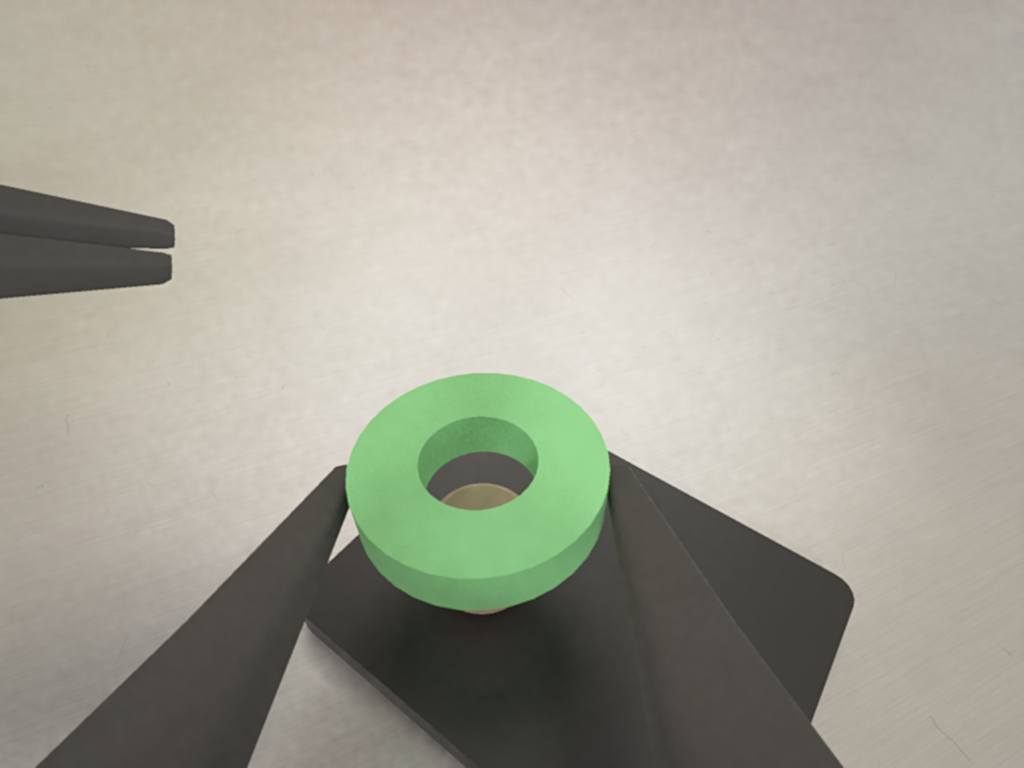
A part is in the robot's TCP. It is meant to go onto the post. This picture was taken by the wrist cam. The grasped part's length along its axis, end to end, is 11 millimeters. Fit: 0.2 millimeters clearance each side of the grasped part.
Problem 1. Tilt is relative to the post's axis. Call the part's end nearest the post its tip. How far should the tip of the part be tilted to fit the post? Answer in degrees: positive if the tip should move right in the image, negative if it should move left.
-3°
